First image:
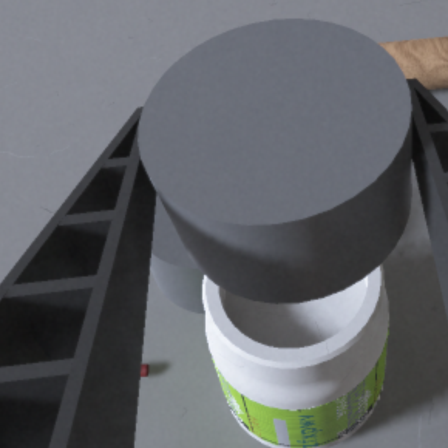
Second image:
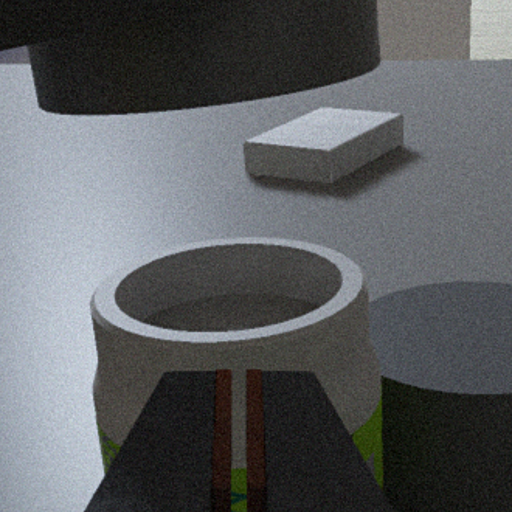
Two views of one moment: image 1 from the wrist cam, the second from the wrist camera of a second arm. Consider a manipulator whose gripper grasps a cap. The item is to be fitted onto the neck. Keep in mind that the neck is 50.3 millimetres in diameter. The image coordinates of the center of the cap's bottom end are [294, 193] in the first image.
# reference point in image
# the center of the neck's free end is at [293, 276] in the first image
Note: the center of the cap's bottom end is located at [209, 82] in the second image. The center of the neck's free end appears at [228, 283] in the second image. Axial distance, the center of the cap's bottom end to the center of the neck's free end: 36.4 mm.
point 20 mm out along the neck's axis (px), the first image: [288, 234]
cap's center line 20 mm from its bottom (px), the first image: [282, 140]
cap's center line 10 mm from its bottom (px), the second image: [200, 18]
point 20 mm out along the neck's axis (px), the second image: [218, 176]
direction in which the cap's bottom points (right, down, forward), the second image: [0.12, 0.92, 0.37]
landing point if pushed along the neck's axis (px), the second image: [226, 289]
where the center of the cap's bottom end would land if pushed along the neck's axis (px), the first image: [303, 275]
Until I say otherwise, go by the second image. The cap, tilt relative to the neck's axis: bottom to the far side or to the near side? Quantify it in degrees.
5° to the near side
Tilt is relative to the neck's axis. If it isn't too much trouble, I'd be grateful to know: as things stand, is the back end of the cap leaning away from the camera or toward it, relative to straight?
Away
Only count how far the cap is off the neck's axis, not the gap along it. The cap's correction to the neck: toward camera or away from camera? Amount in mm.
Away from camera, 2.6 mm.
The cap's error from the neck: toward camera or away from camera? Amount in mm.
Toward camera, 2.6 mm.
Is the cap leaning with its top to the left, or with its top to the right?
Top to the left
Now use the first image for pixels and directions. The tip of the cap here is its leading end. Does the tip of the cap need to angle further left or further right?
Further left
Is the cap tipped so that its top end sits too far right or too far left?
left
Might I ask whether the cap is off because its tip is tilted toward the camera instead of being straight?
No
